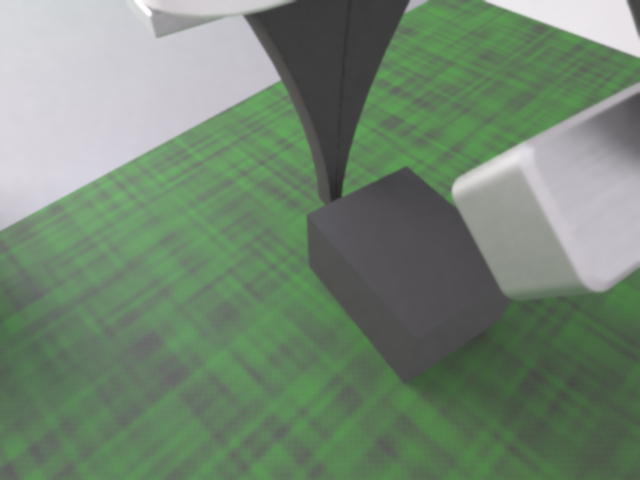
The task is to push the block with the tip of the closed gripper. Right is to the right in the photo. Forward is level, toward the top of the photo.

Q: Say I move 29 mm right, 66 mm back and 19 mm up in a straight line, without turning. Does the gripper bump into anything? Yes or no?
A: Yes
